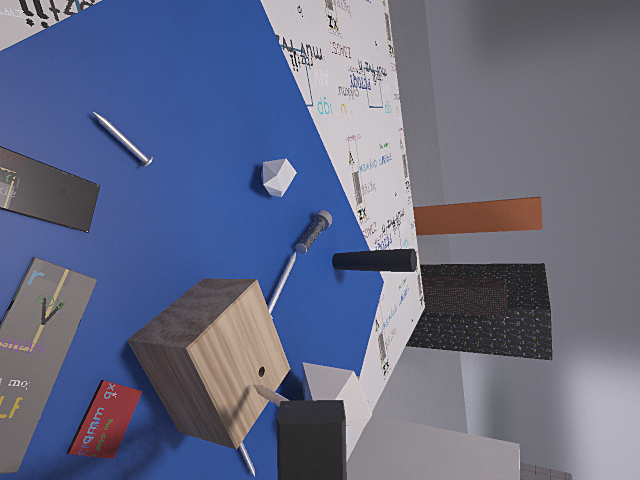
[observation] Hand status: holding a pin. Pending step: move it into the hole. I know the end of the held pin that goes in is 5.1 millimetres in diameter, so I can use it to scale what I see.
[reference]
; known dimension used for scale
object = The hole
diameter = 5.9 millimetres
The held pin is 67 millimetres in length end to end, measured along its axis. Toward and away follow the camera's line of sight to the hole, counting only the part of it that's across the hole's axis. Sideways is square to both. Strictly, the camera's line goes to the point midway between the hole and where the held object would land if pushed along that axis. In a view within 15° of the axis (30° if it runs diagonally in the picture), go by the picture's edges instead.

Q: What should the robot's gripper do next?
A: Swing the pin's rear end 12 degrees up in the image and 12 degrees away from the camera, pivoting on its tip. Move the pin 7.7 mm up in the image and 8.2 mm away from the camera. Then guide it straight in.
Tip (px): [253, 385]
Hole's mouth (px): [261, 371]
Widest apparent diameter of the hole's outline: 11 px
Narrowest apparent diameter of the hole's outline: 6 px
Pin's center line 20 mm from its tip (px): [275, 398]
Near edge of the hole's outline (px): [258, 371]
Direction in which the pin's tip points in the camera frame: [-0.71, -0.08, 0.70]
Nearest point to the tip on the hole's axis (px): [264, 372]
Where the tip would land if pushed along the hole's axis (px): [250, 384]
